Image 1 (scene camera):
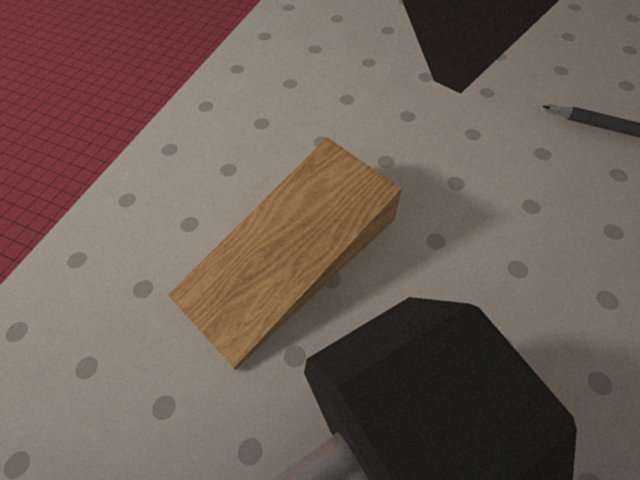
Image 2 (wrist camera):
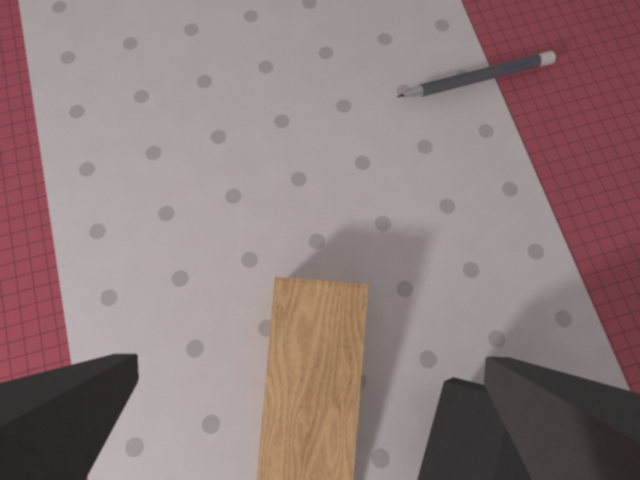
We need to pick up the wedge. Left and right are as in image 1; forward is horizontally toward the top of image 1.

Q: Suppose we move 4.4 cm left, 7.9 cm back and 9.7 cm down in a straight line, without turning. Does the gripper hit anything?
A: Yes.
